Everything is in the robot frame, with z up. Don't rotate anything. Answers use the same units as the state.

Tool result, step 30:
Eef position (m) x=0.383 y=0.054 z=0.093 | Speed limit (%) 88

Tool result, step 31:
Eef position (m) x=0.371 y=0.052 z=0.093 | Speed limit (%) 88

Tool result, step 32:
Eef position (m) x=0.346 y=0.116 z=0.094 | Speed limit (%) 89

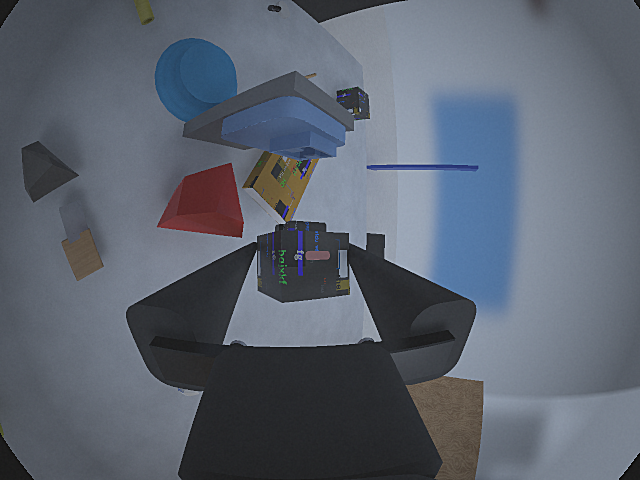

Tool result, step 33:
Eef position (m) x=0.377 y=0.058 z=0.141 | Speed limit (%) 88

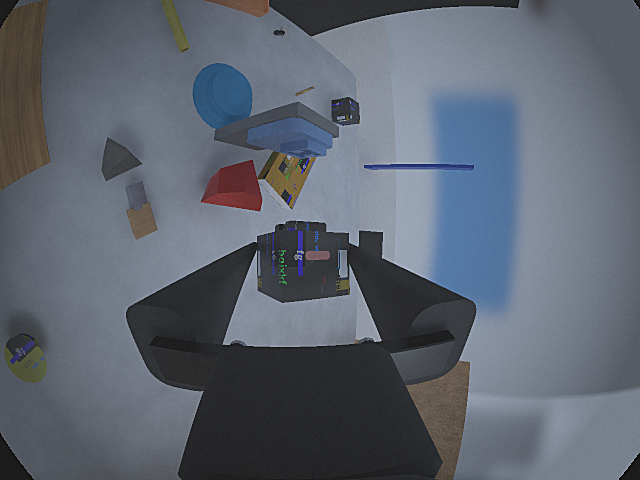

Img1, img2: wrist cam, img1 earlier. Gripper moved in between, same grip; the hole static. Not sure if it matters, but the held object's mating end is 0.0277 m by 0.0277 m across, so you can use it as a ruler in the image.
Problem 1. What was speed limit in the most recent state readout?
88%

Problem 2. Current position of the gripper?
x=0.377 y=0.058 z=0.141
